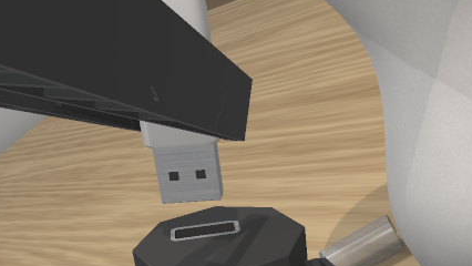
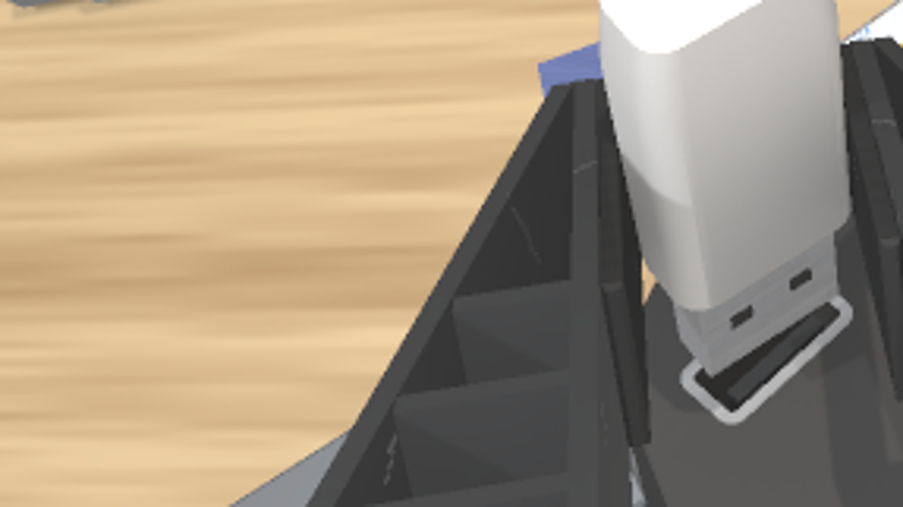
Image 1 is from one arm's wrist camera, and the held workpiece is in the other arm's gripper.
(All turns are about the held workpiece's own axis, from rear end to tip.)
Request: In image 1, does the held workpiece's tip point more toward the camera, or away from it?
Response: away
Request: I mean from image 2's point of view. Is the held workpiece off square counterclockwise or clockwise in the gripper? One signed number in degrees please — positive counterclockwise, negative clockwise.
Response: 27.2
